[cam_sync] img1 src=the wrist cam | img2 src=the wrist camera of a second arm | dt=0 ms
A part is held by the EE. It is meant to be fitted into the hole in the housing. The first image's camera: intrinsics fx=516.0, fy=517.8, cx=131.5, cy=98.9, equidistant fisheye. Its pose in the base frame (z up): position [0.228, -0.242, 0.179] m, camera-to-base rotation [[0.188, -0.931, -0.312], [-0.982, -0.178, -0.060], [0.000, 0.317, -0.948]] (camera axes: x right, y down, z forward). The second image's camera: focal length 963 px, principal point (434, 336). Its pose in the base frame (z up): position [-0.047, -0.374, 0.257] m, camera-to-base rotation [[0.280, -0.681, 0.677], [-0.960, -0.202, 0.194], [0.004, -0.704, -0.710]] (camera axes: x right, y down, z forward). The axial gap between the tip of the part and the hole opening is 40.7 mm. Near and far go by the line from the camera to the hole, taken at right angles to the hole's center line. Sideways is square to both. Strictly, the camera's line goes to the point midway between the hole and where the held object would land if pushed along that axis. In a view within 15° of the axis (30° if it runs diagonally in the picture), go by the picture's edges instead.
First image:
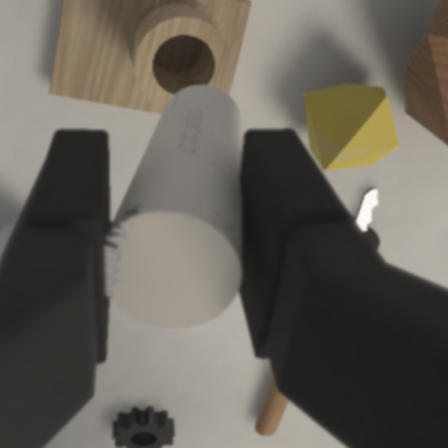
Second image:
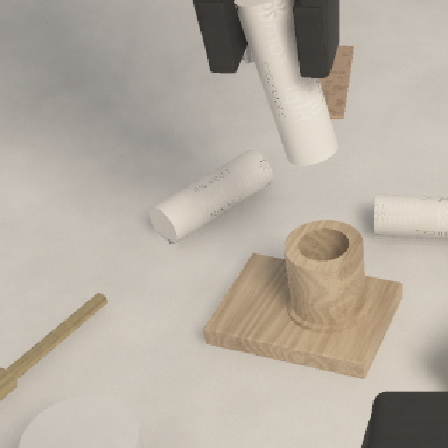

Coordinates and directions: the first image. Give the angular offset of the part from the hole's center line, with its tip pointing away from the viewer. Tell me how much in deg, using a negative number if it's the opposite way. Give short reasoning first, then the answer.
Tip at (201, 123)
50 mm back along its center line: (171, 259)
If it were straight, that would be at (250, 270)
The difference has a component of 30.5 px toward the viewer
At about 6.36 px/mm, that's 30.5 / 6.36 = 4.8 mm
Its back end leans asin(4.8 / 50) = 6° that way, so its tip points away from the viewer
Answer: 6
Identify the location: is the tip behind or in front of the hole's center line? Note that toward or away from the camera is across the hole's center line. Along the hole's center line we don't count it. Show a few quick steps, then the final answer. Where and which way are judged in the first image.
The first image: tip at (201, 123), hole at (183, 65)
The second image: tip at (312, 150), hole at (323, 244)
Let g be the gap along the axis, d the offset away from the first image's camera, and s the offset to the right in the first image
s ≈ -0.7 mm
In the first image it looks 12.7 mm out along the axis: 0.27 g + 0.96 d + 0.01 s = 12.7
In the second image it looks 30.3 mm out along the axis: 0.77 g - 0.63 d + 0.08 s = 30.3
Solving: g = 40.9 mm, d = 1.7 mm
Answer: behind
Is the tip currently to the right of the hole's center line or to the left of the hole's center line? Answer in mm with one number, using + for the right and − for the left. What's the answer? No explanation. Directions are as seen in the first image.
-0.7
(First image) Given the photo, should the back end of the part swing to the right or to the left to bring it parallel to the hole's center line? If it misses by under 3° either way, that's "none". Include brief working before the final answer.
Tip at (201, 123)
50 mm back along its center line: (171, 259)
If it were straight, that would be at (250, 270)
The difference has a component of 70.9 px to the left
At about 8.15 px/mm, that's 70.9 / 8.15 = 8.7 mm
Its back end leans asin(8.7 / 50) = 10° that way, so its tip points to the right
Answer: right
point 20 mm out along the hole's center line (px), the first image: (191, 86)
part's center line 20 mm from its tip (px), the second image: (295, 95)
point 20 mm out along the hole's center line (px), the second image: (319, 199)
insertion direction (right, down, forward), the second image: [0.00, 0.70, 0.71]
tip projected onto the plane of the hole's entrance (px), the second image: (322, 247)
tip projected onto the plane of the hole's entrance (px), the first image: (183, 71)
